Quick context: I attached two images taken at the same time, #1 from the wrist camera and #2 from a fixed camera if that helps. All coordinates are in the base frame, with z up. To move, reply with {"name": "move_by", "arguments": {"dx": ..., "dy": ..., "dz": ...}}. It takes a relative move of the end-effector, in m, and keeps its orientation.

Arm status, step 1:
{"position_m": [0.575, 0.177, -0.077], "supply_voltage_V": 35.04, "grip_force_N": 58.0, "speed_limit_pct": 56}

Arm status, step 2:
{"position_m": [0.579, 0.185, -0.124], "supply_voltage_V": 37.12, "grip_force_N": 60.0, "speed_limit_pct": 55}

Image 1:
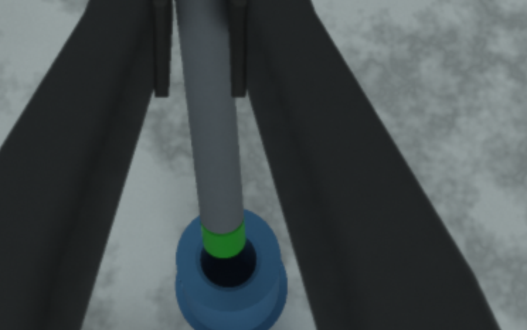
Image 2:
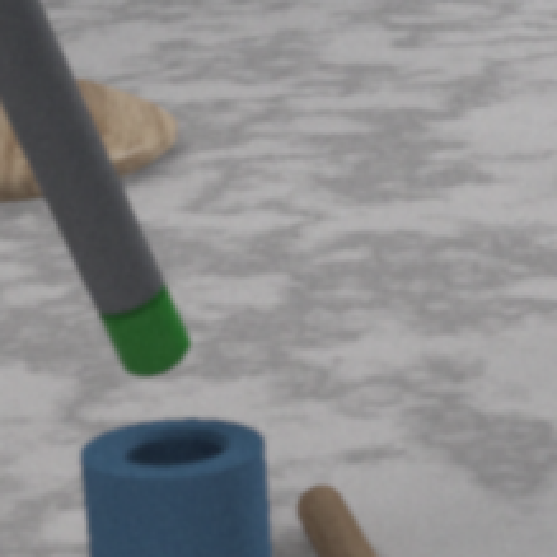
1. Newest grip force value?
60.0 N
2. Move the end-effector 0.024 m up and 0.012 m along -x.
{"name": "move_by", "arguments": {"dx": -0.012, "dy": 0.000, "dz": 0.024}}
